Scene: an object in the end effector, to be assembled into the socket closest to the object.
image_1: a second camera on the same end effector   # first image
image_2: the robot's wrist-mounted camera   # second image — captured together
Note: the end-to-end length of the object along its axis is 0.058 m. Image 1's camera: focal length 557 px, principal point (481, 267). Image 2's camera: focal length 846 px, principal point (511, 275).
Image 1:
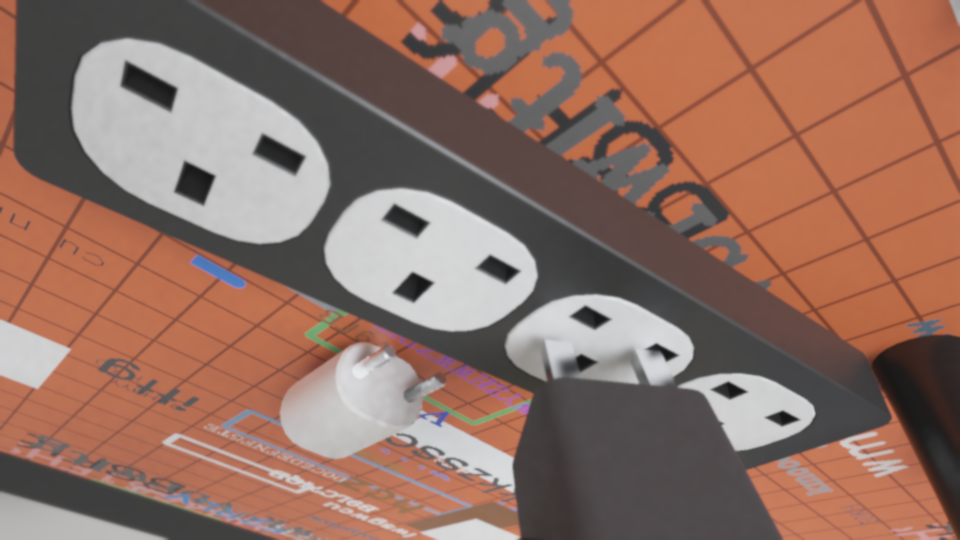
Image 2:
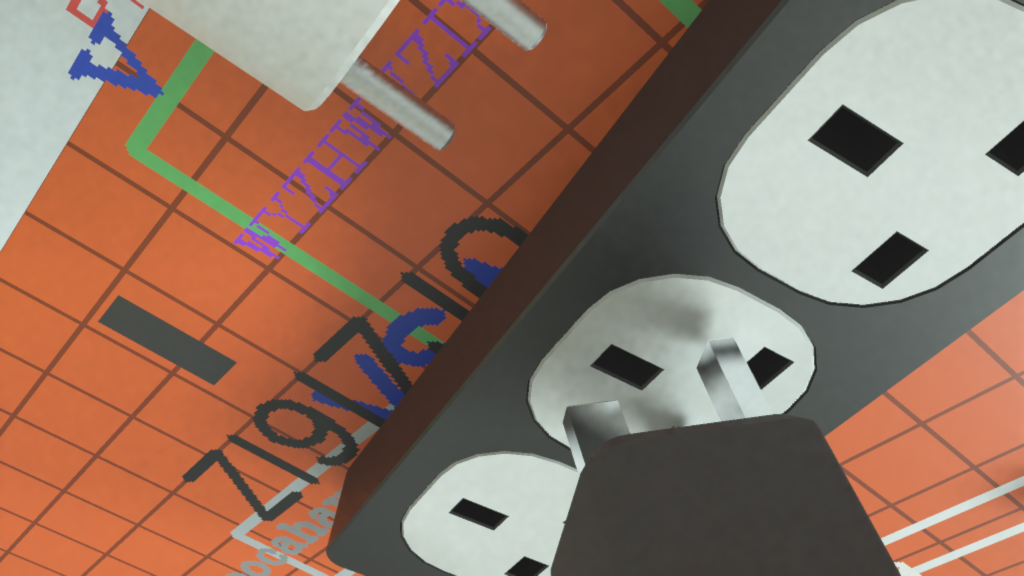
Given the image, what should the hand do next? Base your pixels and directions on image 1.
Swing the object's back end 11° to the left and 15° away from the viewer, pivoting on its tip. Turn it 25° clockwise, as seen from its back end. Move the object 2 mm to the right and 5 mm toward the viewer. Then guide it straight in.
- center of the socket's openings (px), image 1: (597, 353)
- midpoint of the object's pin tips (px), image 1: (589, 380)
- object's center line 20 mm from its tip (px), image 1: (609, 445)
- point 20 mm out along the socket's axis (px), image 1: (602, 430)
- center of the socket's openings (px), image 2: (666, 386)
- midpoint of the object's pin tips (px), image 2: (636, 402)
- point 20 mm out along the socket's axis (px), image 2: (677, 493)
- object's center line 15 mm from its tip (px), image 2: (670, 490)
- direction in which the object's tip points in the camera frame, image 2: [-0.22, -0.71, 0.66]
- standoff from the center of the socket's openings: 5 mm
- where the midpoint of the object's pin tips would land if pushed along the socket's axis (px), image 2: (634, 380)
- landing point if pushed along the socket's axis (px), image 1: (588, 364)
